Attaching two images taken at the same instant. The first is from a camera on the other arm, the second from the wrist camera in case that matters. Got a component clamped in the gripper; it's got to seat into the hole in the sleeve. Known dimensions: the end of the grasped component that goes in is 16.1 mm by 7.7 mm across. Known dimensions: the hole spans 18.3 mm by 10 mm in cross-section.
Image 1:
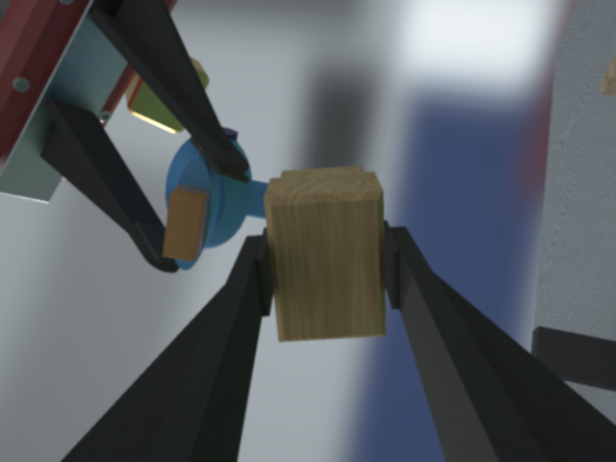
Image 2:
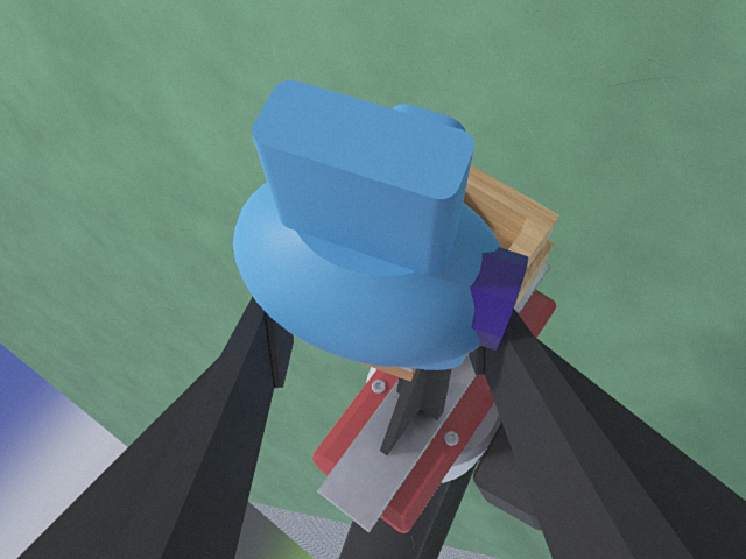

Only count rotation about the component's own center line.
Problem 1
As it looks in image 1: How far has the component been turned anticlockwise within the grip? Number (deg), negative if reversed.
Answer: 24.5

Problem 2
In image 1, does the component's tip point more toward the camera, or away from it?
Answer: Toward
